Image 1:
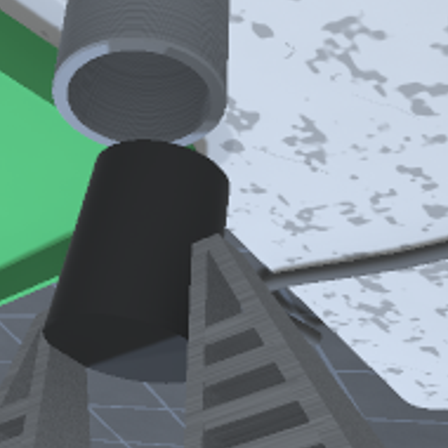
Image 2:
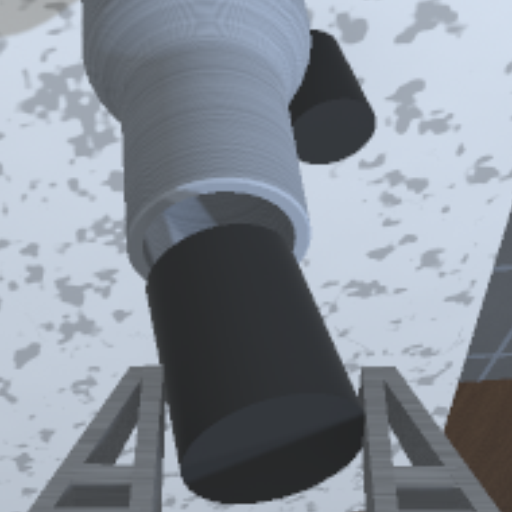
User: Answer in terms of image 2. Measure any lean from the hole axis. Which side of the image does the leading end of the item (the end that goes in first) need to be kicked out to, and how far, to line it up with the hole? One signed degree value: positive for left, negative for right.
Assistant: -8.7°

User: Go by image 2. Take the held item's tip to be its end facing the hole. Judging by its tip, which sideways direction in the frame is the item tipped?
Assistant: Left

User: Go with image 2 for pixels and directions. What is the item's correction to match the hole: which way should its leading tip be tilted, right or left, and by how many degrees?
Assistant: Right, 8.7 degrees

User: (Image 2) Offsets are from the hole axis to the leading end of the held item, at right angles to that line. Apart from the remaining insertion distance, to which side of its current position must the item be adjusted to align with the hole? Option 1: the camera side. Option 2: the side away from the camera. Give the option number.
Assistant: 2
